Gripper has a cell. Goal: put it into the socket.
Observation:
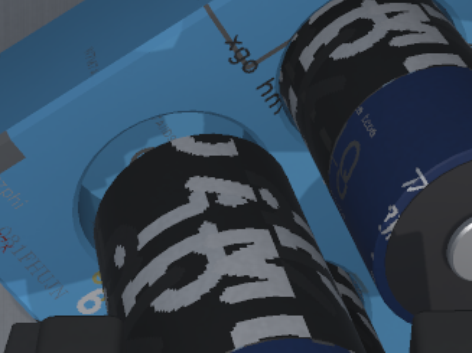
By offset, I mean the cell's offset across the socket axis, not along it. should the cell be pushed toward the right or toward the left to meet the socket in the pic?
toward the left
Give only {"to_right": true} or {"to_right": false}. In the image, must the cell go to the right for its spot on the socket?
{"to_right": false}
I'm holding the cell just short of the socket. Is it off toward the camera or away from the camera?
It's off toward the camera.
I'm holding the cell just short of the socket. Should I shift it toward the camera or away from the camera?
I should shift it away from the camera.
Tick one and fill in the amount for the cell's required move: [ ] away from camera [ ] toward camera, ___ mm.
Away from camera, 6.0 mm
